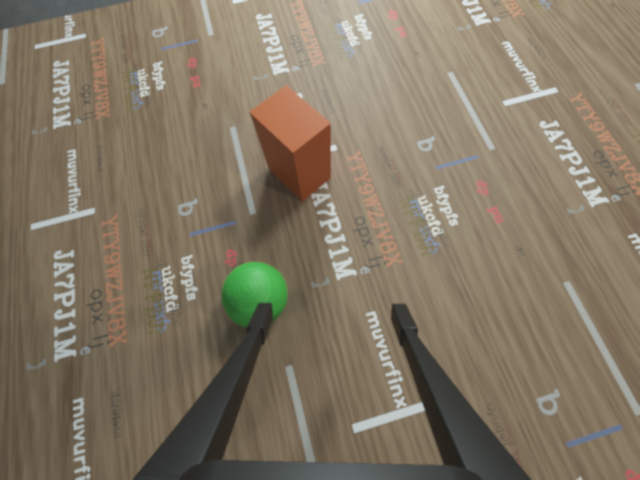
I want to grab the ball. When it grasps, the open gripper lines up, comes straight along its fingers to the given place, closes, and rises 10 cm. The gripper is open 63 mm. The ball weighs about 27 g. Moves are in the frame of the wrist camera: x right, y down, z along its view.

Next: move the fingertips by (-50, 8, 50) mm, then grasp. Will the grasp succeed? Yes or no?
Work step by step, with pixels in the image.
Open fingertips: (211, 307) and (302, 308)
Their height above the table: 17 mm
Way in: clear.
The fingers overlap it by 20 mm from their tips.
Width at the pads: 41 mm
Once gripped, the pads press on it about 20° from head-on.
Weight: about 27 g
Center of mass: (255, 294)
The pads can hold that.
Answer: Yes

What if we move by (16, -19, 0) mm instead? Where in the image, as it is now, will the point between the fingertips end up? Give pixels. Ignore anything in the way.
(361, 276)

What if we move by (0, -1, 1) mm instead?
(331, 308)

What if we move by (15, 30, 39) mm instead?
(352, 344)

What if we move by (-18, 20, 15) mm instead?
(299, 341)

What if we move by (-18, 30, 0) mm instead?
(297, 368)

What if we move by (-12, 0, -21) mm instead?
(308, 321)

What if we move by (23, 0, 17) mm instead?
(370, 305)

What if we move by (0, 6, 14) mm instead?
(330, 317)
